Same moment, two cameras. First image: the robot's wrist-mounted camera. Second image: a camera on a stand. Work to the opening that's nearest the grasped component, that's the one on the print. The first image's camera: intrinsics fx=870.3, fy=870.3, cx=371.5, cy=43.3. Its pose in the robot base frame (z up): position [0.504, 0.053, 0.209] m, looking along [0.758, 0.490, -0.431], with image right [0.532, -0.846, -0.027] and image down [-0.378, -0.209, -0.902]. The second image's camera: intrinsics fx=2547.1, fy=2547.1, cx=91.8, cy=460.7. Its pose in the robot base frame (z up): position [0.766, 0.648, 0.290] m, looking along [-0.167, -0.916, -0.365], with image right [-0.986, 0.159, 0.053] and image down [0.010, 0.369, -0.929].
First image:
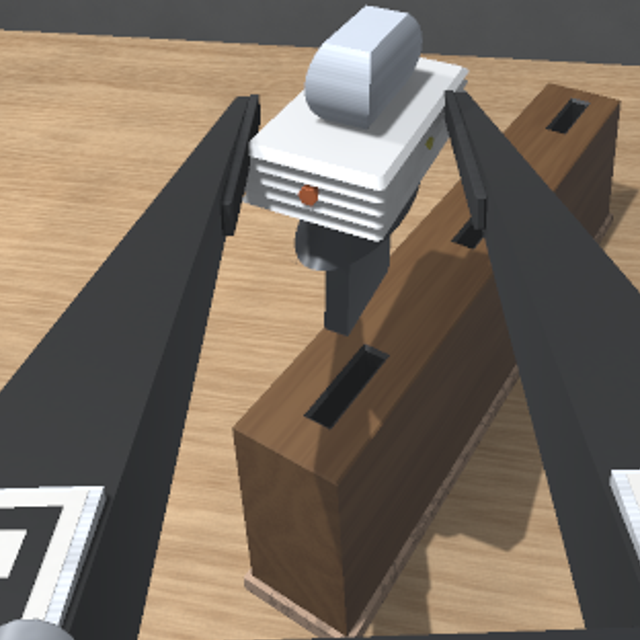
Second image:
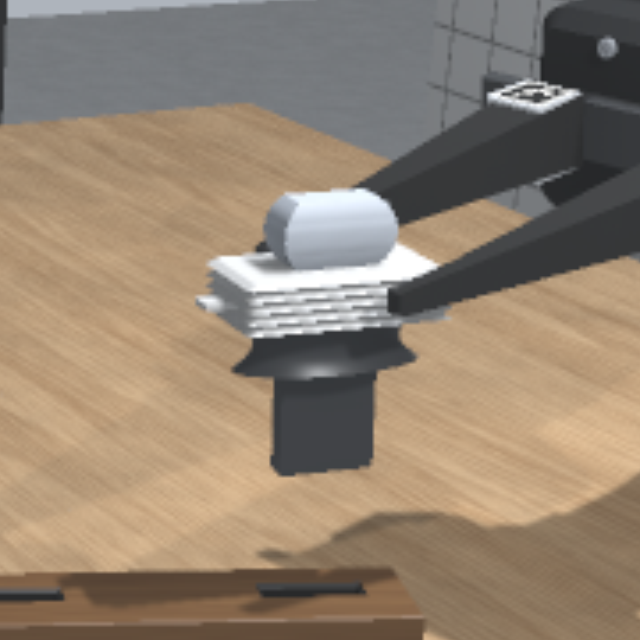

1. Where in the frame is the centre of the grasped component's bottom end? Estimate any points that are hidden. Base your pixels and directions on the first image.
[358, 299]
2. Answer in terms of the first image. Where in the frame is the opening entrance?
[348, 384]
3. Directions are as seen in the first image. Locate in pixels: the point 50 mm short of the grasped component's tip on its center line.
[365, 89]
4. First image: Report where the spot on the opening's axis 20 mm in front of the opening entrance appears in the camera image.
[344, 316]
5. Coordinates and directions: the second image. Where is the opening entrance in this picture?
[311, 589]
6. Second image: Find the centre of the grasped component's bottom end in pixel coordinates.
[321, 468]
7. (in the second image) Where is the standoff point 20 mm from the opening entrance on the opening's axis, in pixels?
[318, 508]
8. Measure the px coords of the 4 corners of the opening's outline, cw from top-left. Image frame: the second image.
[259, 585], [356, 583], [362, 593], [264, 595]
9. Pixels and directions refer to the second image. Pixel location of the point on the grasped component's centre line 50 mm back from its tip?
[329, 252]
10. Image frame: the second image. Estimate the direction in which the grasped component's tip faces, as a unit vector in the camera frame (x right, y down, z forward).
[-0.01, 0.95, 0.33]
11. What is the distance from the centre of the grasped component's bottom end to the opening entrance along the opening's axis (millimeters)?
28 mm
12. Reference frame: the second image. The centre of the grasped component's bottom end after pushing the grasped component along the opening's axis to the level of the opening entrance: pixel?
[311, 581]
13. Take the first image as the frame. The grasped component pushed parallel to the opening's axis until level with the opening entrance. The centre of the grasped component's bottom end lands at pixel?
[362, 395]
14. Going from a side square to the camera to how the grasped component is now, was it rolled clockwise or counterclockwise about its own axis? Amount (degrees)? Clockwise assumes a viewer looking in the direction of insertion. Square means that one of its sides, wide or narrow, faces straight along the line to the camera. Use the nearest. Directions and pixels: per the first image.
Clockwise, 22.0°
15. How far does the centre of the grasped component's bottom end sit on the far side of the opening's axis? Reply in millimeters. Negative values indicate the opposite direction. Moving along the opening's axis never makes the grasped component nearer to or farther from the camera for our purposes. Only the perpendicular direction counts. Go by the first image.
-3
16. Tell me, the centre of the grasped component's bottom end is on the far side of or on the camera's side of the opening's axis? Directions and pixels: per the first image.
Camera's side
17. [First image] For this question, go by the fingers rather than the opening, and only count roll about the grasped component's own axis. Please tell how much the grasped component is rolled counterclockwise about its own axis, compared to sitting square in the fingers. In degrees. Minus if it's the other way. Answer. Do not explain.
-24.3
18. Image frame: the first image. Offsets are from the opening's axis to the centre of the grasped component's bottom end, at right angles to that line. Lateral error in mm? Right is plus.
3 mm
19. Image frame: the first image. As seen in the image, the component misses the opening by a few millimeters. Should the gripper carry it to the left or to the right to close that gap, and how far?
To the left, 3 mm
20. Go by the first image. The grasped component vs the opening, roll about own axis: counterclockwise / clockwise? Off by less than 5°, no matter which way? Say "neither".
Counterclockwise
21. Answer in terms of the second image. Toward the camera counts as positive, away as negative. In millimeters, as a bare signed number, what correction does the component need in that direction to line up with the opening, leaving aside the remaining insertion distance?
5
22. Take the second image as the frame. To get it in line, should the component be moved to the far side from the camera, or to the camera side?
To the camera side, 5 mm.
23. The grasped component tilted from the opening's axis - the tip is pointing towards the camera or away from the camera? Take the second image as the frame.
Towards
